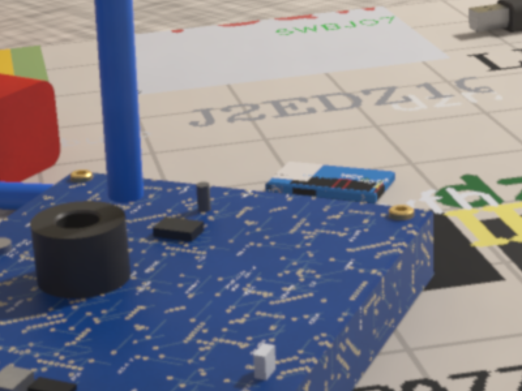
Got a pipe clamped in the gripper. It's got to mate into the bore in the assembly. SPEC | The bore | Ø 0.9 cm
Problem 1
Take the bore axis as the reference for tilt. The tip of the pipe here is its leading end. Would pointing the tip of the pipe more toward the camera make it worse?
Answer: No
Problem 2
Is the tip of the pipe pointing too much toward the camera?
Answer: No
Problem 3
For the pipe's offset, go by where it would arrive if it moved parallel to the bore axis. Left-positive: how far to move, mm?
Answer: 10.3 mm
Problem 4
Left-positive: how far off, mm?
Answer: -10.3 mm
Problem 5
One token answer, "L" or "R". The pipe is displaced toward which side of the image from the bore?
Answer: R
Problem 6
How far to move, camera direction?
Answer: 3.5 mm toward the camera.
